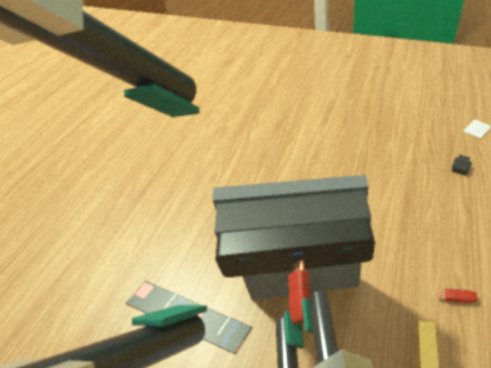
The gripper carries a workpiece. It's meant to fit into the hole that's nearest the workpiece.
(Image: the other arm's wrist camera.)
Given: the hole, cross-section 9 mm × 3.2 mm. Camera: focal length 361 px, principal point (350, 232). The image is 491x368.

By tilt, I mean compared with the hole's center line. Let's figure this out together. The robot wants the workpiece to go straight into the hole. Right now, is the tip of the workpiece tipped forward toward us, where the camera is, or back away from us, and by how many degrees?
Forward toward us, 9 degrees.
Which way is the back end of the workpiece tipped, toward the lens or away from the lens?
Away from the lens
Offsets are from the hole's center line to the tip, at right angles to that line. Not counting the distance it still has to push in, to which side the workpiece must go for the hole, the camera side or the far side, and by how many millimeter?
To the camera side, 3.8 mm.
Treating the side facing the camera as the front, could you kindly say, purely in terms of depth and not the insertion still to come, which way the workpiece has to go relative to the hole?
Toward the front
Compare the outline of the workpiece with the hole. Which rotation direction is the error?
Counterclockwise
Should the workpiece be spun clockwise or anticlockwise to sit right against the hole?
clockwise
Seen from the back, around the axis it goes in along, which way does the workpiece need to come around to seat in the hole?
Clockwise
